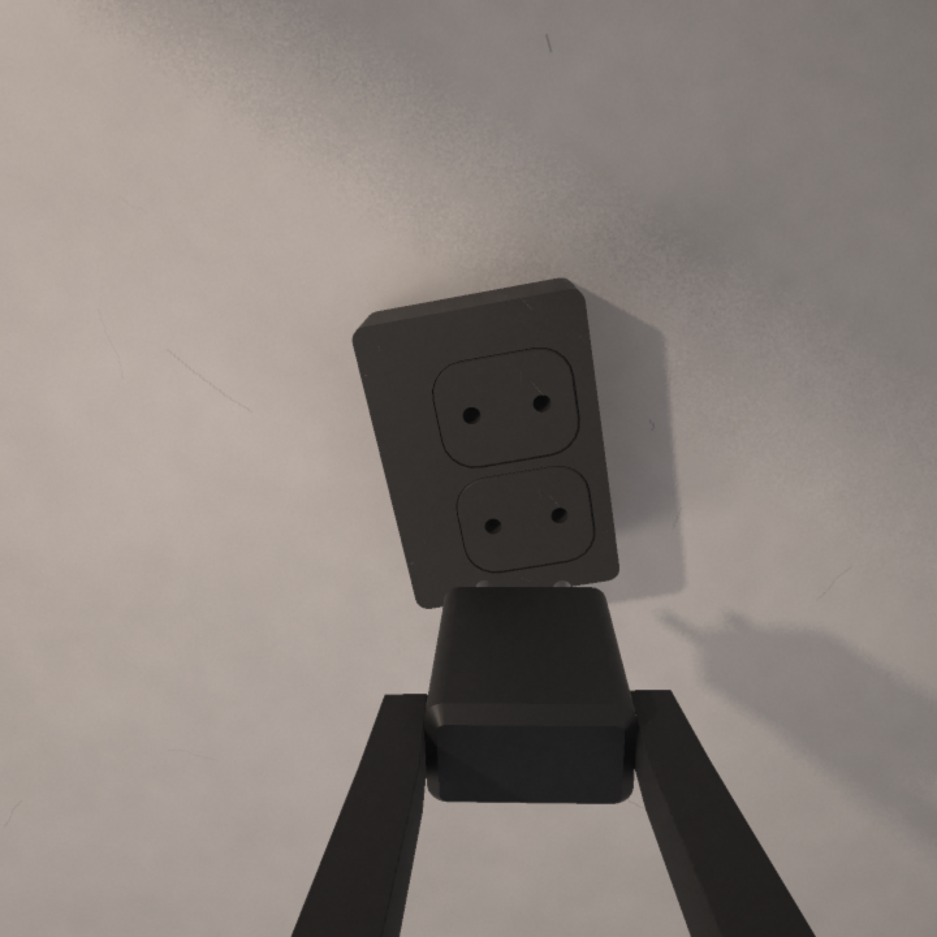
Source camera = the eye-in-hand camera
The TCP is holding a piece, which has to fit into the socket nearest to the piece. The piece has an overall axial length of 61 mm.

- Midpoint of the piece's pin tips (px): [523, 587]
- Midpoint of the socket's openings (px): [526, 521]
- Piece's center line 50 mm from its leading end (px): [528, 720]
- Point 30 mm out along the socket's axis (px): [533, 574]
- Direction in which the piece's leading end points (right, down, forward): [0.04, -0.32, 0.95]
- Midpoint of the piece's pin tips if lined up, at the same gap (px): [533, 574]
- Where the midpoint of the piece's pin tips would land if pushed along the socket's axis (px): [517, 532]
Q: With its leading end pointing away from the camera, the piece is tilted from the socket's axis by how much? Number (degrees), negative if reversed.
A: 3
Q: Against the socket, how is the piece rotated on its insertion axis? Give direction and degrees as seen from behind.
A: Clockwise 9°
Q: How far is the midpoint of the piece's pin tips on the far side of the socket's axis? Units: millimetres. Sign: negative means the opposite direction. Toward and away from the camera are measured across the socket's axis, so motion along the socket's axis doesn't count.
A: 3.4
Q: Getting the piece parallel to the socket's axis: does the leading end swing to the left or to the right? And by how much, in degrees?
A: Left, 2°
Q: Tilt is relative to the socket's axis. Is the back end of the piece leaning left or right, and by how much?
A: Left, 2°
